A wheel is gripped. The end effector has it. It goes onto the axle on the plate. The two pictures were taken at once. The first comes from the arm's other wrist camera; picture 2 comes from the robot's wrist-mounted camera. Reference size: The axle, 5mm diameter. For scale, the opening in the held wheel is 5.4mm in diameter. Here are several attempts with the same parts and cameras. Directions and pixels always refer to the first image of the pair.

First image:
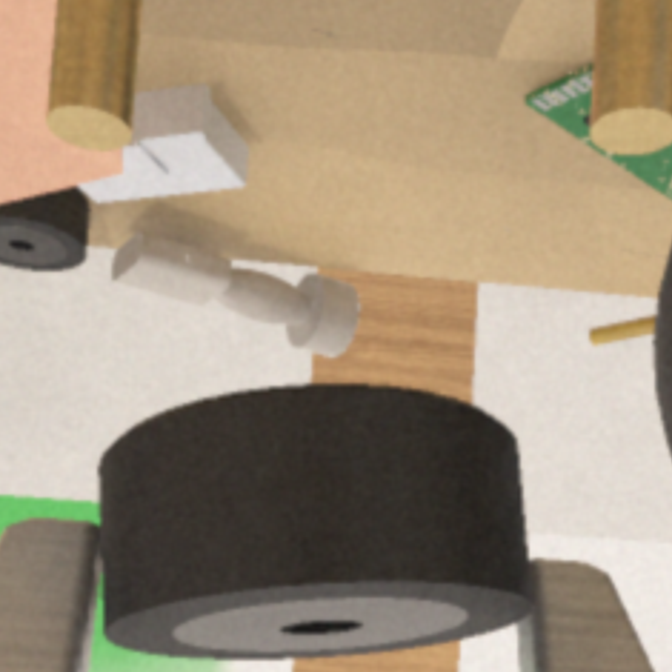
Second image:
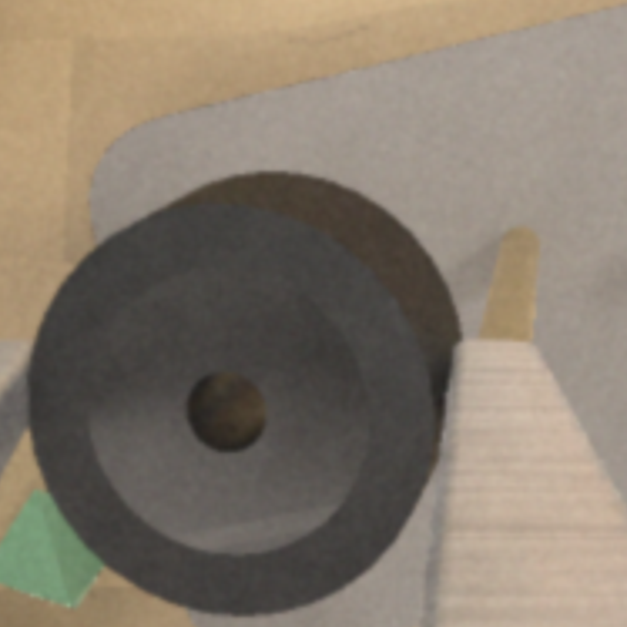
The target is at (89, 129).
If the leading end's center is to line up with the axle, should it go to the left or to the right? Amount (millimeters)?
left, 15.1 mm

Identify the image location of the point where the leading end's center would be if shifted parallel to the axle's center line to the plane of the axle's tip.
(326, 204)

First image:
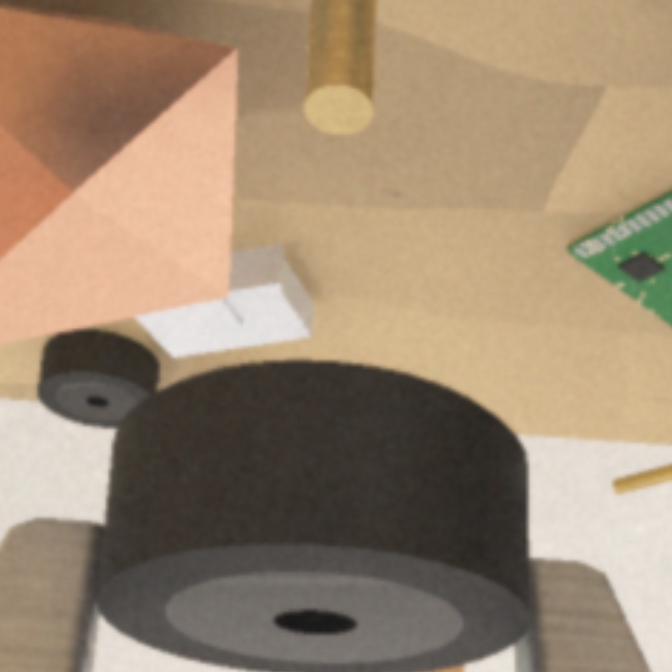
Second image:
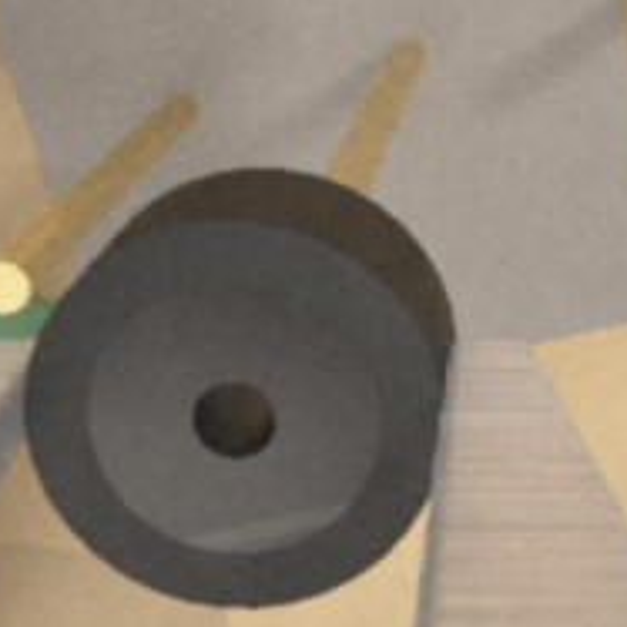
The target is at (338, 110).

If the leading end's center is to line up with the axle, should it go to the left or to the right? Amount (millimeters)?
0.0 mm

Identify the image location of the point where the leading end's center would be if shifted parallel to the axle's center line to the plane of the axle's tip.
(338, 110)
